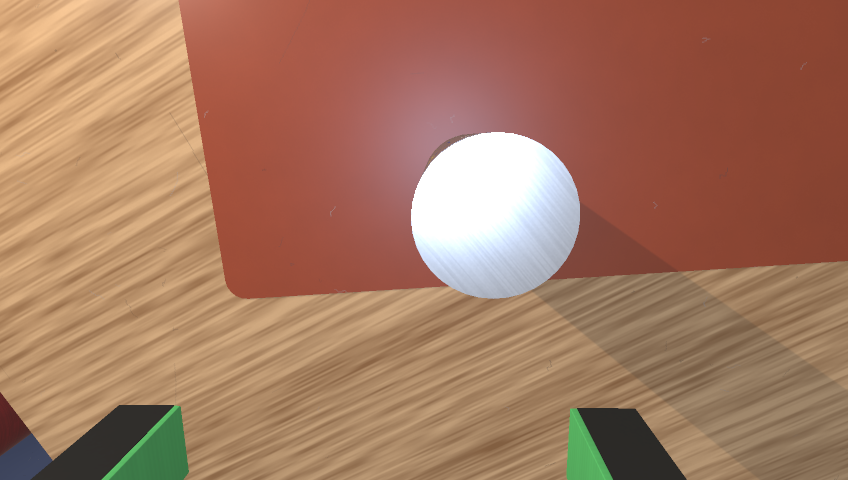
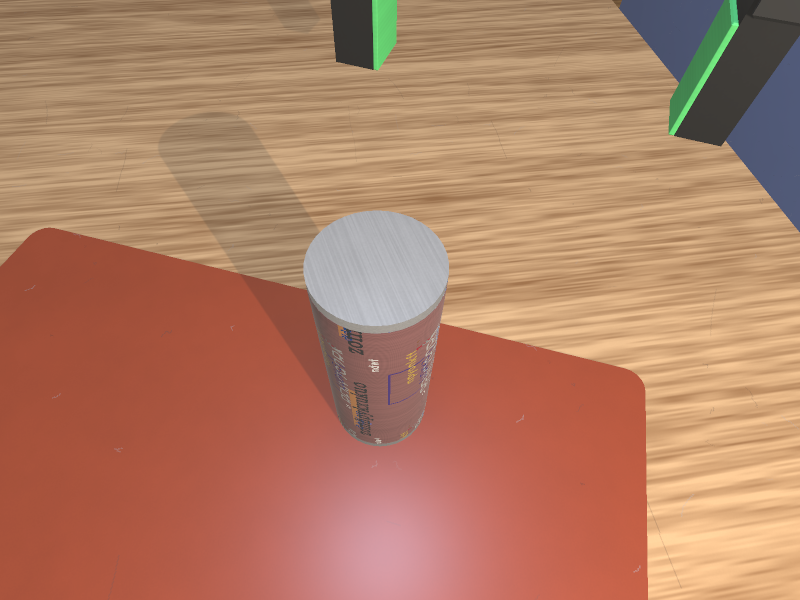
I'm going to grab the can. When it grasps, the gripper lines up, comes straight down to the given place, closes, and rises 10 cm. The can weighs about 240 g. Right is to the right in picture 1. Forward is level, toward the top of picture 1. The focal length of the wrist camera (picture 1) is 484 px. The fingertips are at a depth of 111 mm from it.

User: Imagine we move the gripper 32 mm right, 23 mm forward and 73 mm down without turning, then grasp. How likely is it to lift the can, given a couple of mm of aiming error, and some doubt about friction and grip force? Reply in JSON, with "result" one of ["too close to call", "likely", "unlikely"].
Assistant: {"result": "too close to call"}
